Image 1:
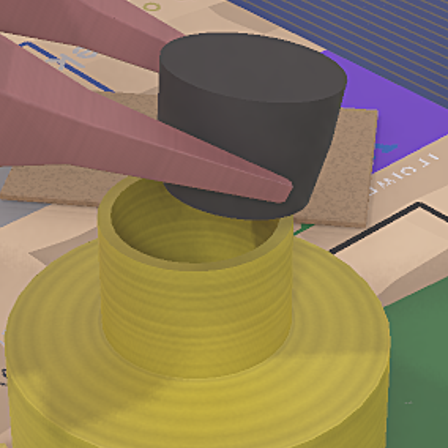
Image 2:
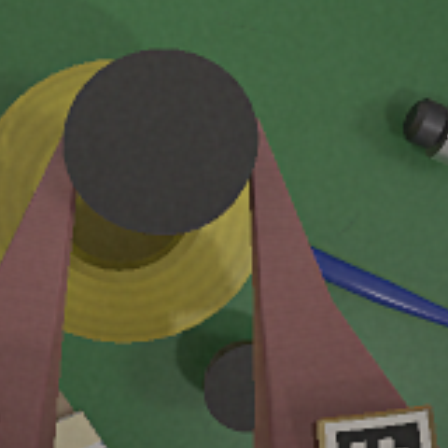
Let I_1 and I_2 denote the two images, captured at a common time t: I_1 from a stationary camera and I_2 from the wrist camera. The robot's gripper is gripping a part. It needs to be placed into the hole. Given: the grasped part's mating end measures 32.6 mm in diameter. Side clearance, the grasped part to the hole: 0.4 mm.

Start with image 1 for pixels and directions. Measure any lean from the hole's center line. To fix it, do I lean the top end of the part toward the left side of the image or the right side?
Left side
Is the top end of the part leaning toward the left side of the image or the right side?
Right side
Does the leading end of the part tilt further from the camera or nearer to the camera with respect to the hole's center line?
nearer
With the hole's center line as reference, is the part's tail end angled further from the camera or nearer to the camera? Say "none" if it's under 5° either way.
further
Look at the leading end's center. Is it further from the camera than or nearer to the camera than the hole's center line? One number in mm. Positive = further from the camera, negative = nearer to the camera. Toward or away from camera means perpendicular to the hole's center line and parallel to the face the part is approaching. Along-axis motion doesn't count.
-11
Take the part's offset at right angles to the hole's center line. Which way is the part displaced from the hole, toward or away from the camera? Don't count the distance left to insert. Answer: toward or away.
toward
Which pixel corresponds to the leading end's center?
(236, 185)
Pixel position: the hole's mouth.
(195, 213)
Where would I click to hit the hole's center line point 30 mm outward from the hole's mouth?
(193, 80)
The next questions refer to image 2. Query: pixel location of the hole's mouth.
(118, 199)
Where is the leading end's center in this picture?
(171, 165)
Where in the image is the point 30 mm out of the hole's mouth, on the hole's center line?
(114, 197)
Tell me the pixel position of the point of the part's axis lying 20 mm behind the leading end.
(161, 143)
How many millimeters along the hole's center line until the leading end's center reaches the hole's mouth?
13 mm
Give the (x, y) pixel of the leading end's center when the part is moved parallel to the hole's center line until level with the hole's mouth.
(168, 168)
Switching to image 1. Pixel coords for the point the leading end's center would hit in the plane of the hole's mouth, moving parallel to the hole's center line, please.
(236, 244)
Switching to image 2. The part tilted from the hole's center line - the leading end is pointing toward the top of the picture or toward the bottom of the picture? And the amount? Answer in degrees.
down, 8°
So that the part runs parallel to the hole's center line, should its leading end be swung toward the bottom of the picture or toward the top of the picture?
up
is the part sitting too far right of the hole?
yes
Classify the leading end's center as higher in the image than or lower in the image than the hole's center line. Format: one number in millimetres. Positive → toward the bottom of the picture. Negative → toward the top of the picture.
-7
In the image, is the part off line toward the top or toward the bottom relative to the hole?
Toward the top
